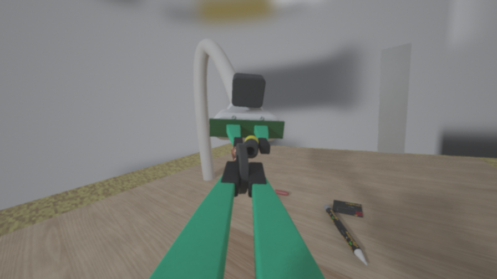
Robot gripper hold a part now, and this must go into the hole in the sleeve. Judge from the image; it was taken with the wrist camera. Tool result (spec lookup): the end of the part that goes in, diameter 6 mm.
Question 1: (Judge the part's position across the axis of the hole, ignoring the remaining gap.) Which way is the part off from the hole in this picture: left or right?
left
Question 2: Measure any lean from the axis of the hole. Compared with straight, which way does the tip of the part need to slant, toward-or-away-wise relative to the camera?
Toward the camera
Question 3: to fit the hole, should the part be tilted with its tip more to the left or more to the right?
right
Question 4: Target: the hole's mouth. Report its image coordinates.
[250, 151]
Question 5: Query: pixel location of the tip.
[235, 150]
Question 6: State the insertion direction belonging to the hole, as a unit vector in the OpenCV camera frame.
[0.06, -0.28, 0.96]
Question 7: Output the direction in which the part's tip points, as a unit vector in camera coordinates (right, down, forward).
[-0.19, -0.26, 0.95]
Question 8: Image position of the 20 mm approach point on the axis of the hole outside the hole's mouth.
[248, 162]
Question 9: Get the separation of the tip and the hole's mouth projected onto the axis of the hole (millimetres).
9.1
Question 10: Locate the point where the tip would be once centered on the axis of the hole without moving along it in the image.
[249, 155]
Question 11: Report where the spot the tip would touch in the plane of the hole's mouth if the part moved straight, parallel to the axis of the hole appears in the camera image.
[236, 146]
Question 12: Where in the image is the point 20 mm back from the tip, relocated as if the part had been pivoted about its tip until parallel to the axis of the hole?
[230, 162]
